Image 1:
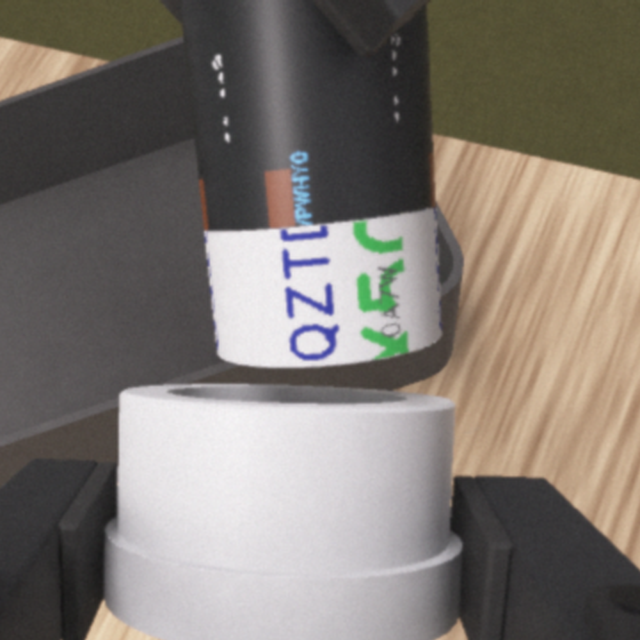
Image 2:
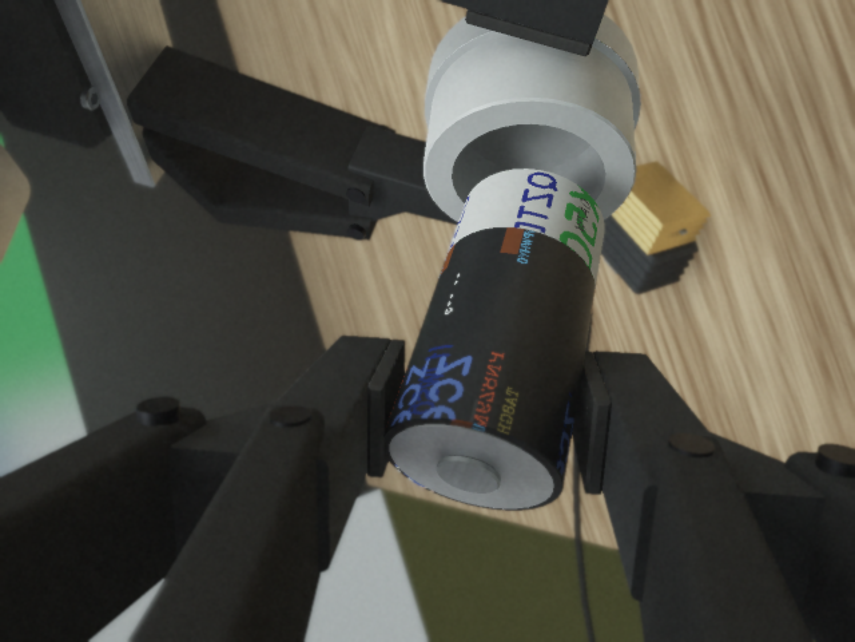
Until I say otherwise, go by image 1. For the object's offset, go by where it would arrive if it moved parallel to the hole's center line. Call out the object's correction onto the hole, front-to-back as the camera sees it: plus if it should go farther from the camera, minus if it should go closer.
-2 mm
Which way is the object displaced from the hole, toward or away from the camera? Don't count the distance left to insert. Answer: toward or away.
away
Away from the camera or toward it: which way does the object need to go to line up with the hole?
toward
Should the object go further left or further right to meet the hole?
left
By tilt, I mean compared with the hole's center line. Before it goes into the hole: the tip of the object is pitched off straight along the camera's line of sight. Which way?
Away from the lens
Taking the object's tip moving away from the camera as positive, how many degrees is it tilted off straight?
10°
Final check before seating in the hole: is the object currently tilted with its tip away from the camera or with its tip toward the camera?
It is tilted with its tip 10° away from the camera.
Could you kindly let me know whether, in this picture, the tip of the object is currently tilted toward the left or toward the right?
The tip is tilted toward the right.
